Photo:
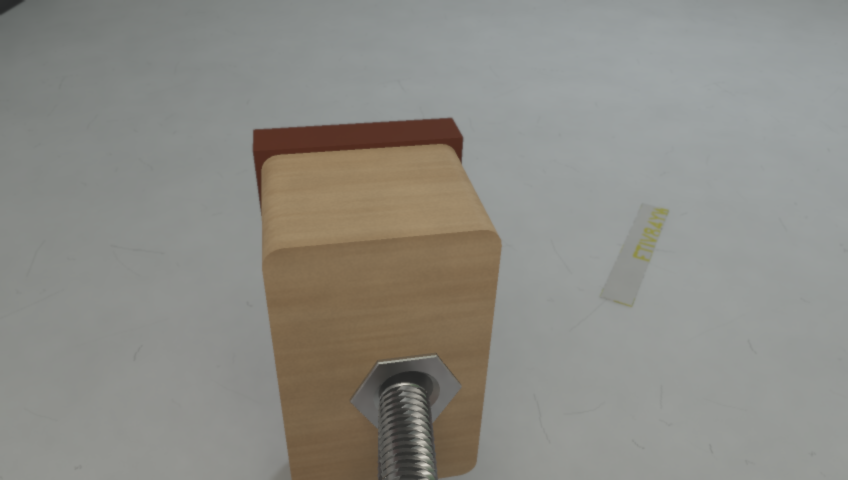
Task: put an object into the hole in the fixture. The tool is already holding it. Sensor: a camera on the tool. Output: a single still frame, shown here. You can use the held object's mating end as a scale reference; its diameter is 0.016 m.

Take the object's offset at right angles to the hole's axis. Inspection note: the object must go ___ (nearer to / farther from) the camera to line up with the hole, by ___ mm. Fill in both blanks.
Farther from, 1.9 mm
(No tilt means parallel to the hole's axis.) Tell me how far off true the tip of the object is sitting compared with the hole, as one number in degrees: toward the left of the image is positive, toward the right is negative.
-7°
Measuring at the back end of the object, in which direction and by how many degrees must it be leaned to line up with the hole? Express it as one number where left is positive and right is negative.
-7°
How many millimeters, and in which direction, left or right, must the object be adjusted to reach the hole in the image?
1.2 mm, right
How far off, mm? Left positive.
1.2 mm
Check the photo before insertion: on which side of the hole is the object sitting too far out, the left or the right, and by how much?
The left, 1.2 mm
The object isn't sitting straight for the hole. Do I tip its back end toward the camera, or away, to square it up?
Away
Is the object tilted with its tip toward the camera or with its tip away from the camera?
It's tilted 7° with its tip away from the camera.
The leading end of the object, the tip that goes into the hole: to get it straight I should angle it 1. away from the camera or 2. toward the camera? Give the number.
2
